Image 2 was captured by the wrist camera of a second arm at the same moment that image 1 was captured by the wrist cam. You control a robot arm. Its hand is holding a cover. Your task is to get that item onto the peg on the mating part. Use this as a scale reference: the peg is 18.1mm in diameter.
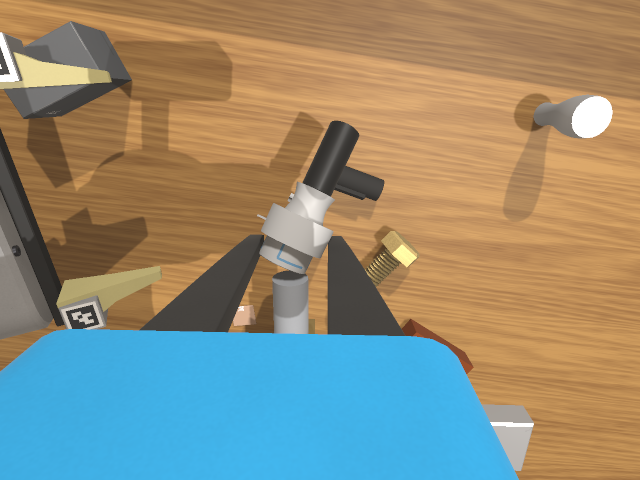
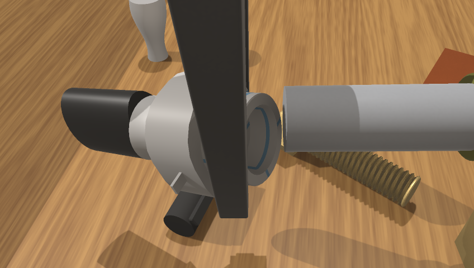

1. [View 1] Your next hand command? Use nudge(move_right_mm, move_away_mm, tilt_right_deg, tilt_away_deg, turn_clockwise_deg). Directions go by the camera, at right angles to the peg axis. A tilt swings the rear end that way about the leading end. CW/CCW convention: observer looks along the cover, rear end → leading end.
nudge(4.0, -4.0, -26, -15, 0)
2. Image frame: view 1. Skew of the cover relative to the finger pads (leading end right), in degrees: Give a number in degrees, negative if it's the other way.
-24
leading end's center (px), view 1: [282, 263]
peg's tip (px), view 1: [290, 278]
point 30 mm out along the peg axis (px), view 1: [289, 221]
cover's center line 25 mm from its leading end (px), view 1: [302, 218]
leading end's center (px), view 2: [261, 139]
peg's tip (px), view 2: [284, 119]
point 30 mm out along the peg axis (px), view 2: [176, 120]
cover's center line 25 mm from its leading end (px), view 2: [190, 131]
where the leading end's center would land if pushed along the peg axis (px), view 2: [284, 139]
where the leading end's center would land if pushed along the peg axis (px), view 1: [282, 274]
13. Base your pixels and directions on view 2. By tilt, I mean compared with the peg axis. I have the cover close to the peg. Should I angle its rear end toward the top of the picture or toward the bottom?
Bottom
